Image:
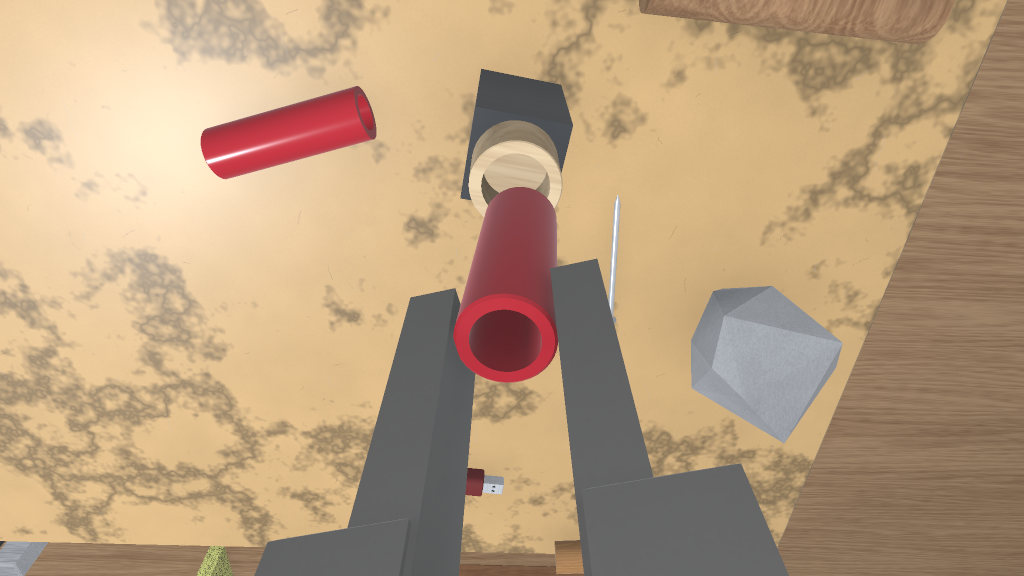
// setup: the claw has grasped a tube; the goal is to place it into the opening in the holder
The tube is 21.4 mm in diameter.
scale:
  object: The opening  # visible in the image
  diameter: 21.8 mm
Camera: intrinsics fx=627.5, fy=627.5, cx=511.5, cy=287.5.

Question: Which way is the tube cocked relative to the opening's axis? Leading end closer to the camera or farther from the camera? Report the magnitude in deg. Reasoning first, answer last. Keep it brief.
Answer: Leading end at [520, 221]
50 mm back along its center line: [510, 303]
If it were straight, that would be at [524, 316]
The difference has a component of 13.3 px closer to the camera
At about 3.68 px/mm, that's 13.3 / 3.68 = 3.6 mm
Its tail end leans asin(3.6 / 50) = 4° that way, so its leading end points farther from the camera
Answer: Farther, 4 deg
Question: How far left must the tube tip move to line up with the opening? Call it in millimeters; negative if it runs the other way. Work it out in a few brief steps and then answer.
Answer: Leading end at [520, 221], opening at [515, 186]
Gap along the axis ≈ 17.2 mm
Pushed straight in, it lands at [519, 198]
Its miss has a component of 3.4 px right
Scale that way ≈ 3.15 px/mm
Offset = 3.4 / 3.15 = 1.1 mm
Answer: 1.1
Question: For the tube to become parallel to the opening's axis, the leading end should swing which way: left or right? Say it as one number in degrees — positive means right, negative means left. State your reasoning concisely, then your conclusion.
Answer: Leading end at [520, 221]
50 mm back along its center line: [510, 303]
If it were straight, that would be at [524, 316]
The difference has a component of 13.8 px left
At about 4.42 px/mm, that's 13.8 / 4.42 = 3.1 mm
Its tail end leans asin(3.1 / 50) = 4° that way, so its leading end points right
Answer: -4
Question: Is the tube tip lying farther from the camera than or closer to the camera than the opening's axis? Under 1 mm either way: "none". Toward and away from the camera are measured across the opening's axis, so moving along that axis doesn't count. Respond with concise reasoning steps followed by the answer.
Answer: Leading end at [520, 221], opening at [515, 186]
Gap along the axis ≈ 17.2 mm
Pushed straight in, it lands at [519, 198]
Its miss has a component of 11.6 px farther from the camera
Scale that way ≈ 2.94 px/mm
Offset = 11.6 / 2.94 = 3.9 mm
Answer: Farther
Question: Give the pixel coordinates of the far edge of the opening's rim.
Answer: [516, 218]
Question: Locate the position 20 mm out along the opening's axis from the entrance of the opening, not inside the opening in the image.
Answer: [516, 213]
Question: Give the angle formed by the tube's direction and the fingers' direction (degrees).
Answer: 4 deg
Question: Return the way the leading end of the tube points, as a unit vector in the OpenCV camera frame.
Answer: [0.06, -0.46, 0.88]
